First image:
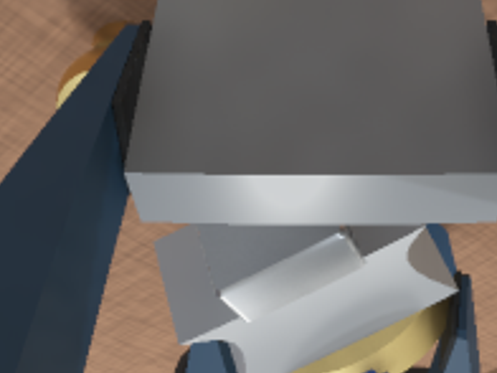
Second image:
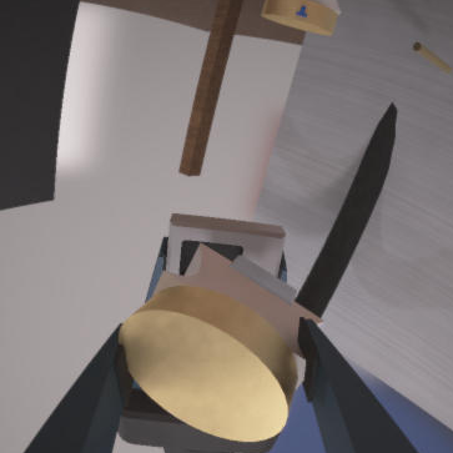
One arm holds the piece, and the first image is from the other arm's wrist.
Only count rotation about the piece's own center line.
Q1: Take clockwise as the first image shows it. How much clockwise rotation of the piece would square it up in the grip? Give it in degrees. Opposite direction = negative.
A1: 28

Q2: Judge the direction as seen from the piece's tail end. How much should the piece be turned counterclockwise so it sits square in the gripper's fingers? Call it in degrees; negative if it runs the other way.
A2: 28
